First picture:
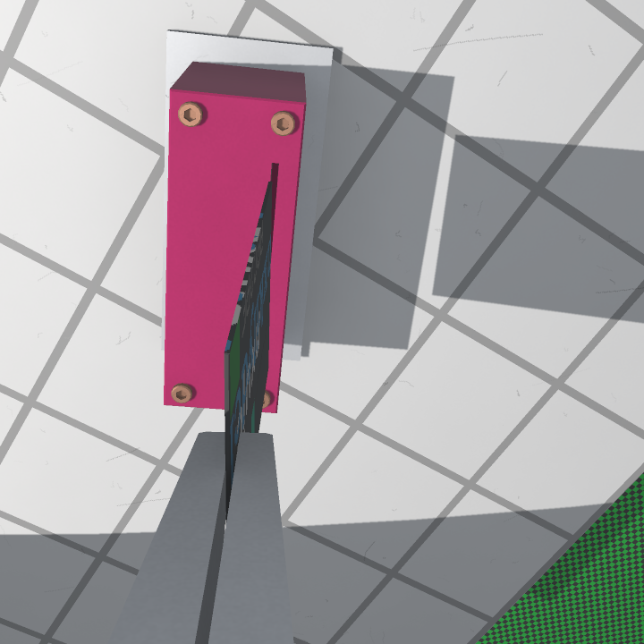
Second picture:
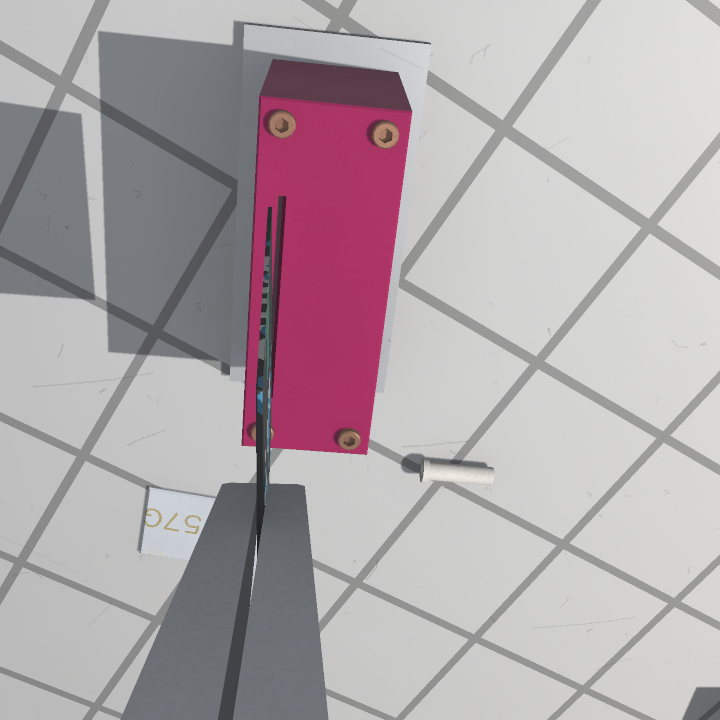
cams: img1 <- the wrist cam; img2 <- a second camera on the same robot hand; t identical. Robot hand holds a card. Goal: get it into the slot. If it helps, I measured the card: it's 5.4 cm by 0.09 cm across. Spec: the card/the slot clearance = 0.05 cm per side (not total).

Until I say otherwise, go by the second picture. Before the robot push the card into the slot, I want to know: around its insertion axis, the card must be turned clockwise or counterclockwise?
Clockwise
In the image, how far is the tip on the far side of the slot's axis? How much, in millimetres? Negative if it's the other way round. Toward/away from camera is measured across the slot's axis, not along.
-1
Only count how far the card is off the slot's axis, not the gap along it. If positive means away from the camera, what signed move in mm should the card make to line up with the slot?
+1 mm
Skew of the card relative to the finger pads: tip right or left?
Left
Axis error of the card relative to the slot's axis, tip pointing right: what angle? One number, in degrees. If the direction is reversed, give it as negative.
-2
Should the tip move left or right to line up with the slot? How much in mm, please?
Right, 1 mm
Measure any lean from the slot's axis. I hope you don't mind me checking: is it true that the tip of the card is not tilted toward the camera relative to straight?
Yes
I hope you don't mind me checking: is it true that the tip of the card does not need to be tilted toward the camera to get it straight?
No
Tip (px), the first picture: [268, 279]
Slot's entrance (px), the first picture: [267, 260]
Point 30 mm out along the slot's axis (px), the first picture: [263, 306]
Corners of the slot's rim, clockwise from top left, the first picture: [271, 164], [278, 165], [263, 347], [257, 346]
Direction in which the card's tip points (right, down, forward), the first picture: [0.02, -0.46, 0.89]
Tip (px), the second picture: [269, 317]
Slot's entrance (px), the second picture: [275, 302]
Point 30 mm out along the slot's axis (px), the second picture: [267, 359]
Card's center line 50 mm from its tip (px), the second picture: [265, 425]
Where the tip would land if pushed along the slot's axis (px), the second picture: [272, 298]
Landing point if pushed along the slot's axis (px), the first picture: [269, 264]
